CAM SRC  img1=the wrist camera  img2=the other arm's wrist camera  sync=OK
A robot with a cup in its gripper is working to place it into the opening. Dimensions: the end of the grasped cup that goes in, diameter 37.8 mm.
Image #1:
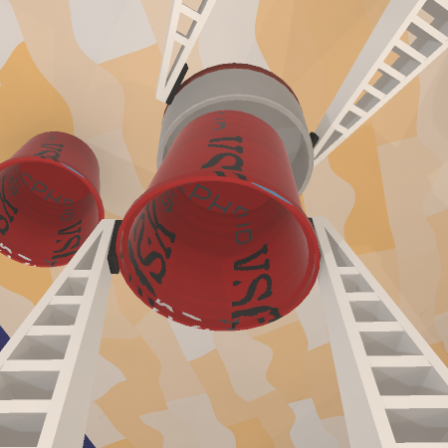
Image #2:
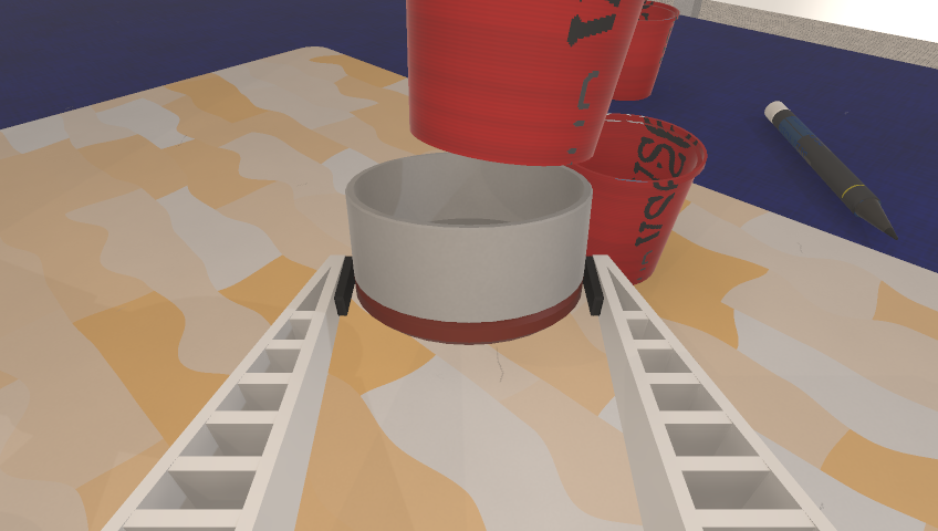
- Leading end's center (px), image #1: (228, 166)
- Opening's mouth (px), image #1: (235, 168)
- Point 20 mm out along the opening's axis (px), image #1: (237, 203)
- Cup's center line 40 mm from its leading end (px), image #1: (218, 244)
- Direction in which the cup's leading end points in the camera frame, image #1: [0.09, -0.62, 0.78]
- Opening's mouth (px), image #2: (468, 181)
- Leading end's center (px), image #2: (501, 137)
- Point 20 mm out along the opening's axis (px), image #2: (468, 89)
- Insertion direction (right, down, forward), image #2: [0.00, 0.89, 0.45]
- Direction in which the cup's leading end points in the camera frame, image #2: [-0.12, 0.88, 0.46]
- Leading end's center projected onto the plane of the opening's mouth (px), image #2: (500, 190)
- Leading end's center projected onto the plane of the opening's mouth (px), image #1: (227, 147)
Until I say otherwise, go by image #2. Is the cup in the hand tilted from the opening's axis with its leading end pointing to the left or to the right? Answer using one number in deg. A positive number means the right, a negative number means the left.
-7
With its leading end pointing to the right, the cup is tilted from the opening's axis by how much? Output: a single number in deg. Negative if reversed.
-7
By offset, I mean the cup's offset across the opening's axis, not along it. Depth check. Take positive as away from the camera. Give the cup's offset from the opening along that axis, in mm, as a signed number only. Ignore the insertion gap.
-5.9
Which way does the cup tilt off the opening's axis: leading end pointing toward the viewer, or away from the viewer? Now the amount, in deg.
Away, 1 deg
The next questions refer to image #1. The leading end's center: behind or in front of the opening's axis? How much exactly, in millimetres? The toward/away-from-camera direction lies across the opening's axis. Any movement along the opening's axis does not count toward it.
In front, 8.8 mm
